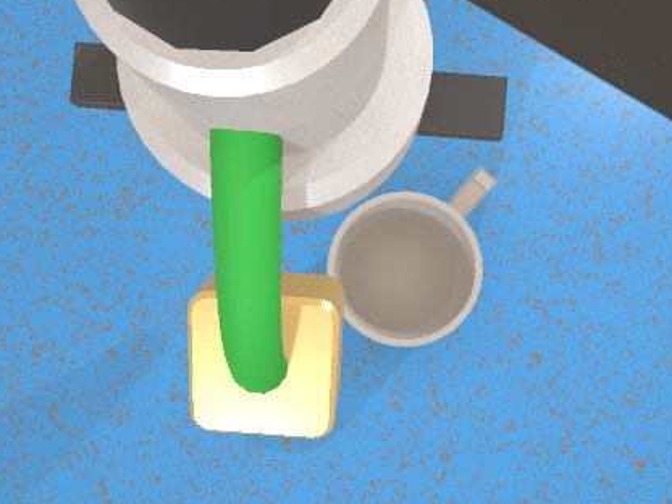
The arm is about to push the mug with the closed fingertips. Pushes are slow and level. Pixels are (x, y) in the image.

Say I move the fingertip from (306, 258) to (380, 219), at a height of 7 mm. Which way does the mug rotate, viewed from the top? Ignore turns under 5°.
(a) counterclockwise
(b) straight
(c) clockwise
c
